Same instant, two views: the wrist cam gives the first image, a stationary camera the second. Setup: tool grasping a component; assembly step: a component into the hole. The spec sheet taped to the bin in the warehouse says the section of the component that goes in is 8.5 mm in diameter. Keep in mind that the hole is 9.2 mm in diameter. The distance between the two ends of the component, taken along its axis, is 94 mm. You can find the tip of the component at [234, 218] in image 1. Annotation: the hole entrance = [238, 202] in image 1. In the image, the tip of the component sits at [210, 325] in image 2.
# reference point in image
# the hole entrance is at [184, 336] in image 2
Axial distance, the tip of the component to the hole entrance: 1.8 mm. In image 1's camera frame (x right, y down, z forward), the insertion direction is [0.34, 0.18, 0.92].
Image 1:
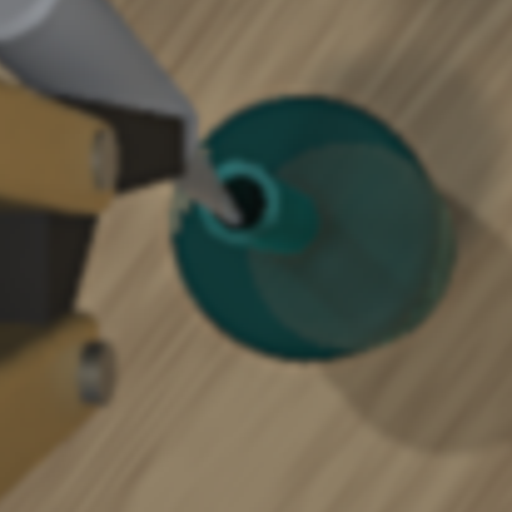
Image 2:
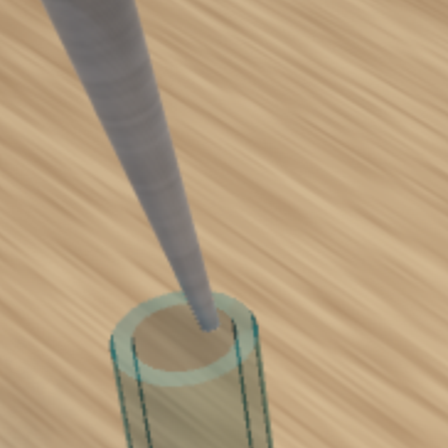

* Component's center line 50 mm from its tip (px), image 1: [141, 121]
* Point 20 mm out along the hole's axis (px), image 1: [210, 191]
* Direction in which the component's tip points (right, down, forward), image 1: [0.35, 0.34, 0.87]
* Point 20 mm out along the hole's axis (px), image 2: [155, 151]
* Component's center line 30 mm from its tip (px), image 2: [104, 40]
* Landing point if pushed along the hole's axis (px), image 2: [212, 341]
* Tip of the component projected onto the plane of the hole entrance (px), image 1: [237, 219]
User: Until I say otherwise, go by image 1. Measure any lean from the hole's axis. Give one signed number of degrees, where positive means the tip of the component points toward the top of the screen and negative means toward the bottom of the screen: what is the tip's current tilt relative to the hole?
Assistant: -10
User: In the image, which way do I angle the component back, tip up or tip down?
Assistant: Tip up
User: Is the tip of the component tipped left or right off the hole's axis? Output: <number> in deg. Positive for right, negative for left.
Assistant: 1
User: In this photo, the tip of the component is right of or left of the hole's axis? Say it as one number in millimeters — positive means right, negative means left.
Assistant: -0.3
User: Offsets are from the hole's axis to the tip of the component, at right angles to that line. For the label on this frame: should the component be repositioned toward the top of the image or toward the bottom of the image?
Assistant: Top
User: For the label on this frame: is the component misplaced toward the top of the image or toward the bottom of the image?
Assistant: Bottom
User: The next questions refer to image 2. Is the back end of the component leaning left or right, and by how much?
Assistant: Left, 10°
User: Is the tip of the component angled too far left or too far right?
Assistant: Too far right
